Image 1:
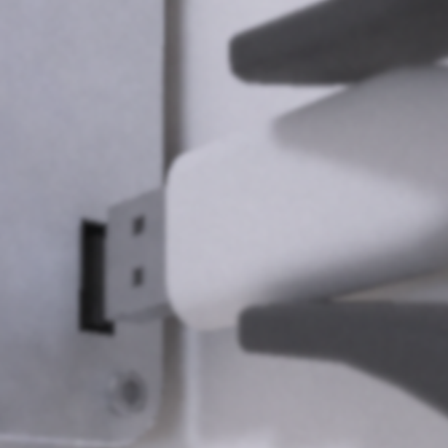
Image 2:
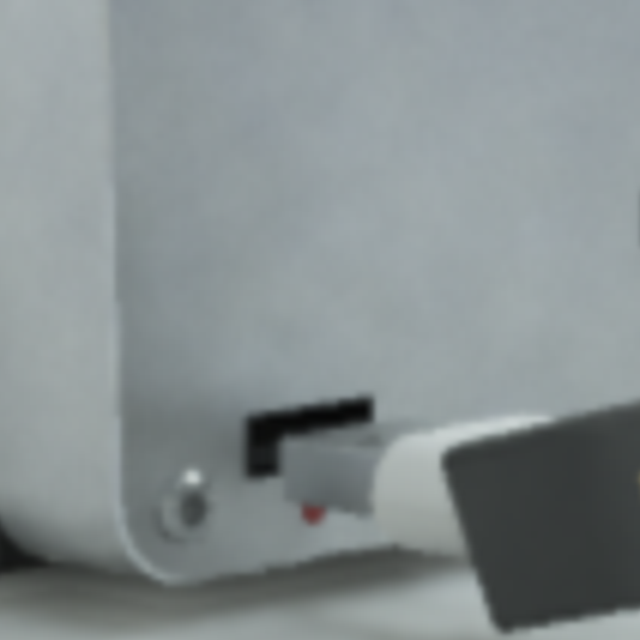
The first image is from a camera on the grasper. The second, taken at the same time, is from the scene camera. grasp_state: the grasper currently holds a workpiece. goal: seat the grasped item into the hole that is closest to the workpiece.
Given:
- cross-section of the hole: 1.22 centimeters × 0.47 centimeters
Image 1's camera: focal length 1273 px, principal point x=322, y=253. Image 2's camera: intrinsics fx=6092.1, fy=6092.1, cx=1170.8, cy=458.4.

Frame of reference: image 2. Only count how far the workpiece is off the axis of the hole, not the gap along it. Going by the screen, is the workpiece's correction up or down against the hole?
The correction is up on the screen.
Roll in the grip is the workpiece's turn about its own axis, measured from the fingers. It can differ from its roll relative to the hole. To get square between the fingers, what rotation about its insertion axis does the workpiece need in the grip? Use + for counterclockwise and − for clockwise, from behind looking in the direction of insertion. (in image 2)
11°
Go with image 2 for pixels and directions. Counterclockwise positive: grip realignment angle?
+11°
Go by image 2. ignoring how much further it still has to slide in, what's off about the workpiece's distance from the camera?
it's too far
